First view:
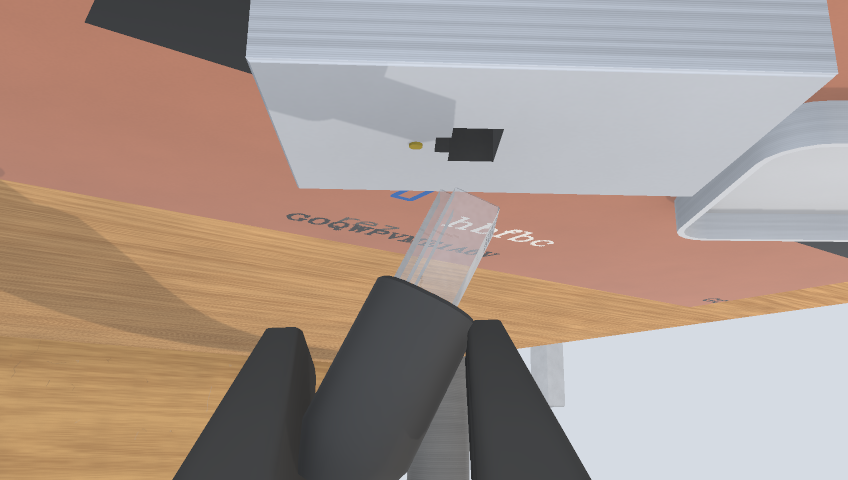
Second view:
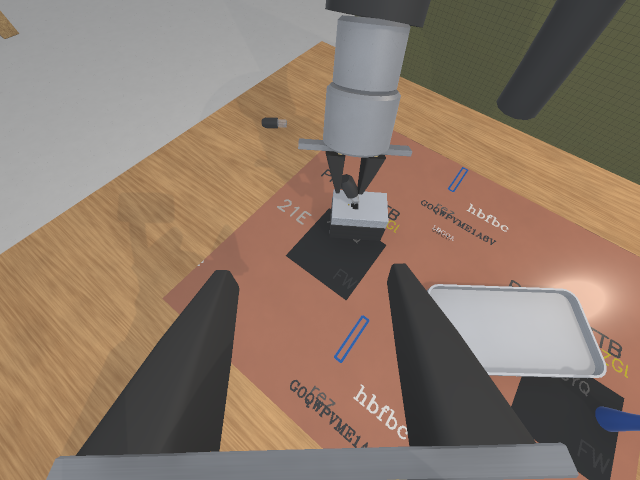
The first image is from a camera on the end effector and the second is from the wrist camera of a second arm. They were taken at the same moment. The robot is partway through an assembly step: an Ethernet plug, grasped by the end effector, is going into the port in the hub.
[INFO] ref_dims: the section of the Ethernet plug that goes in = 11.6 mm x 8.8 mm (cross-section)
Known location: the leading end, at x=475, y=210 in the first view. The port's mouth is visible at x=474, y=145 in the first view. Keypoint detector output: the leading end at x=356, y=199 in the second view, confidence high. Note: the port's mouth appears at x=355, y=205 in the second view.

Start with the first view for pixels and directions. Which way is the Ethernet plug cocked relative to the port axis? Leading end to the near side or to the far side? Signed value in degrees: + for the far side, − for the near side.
3
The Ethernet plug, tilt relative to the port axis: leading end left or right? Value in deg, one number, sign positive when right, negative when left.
26
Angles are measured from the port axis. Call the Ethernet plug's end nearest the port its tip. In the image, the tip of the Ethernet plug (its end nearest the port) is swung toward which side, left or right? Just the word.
right
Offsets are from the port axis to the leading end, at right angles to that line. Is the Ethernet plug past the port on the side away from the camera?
No
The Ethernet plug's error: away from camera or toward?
Toward the camera.
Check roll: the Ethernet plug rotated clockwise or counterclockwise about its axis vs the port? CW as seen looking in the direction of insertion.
Counterclockwise
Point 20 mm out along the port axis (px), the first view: x=475, y=279
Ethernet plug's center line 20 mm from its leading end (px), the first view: x=411, y=337
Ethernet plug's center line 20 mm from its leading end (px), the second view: x=351, y=190
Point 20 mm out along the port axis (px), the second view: x=357, y=195
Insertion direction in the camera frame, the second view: [-0.04, 0.48, 0.88]
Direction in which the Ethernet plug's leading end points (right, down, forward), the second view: [0.40, 0.47, 0.79]
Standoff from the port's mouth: 10.2 mm
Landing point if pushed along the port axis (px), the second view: x=355, y=204
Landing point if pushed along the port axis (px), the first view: x=475, y=143
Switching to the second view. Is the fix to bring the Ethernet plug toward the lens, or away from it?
Toward the lens, 0.8 mm.
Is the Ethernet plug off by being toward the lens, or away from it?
Away from the lens, 0.8 mm.
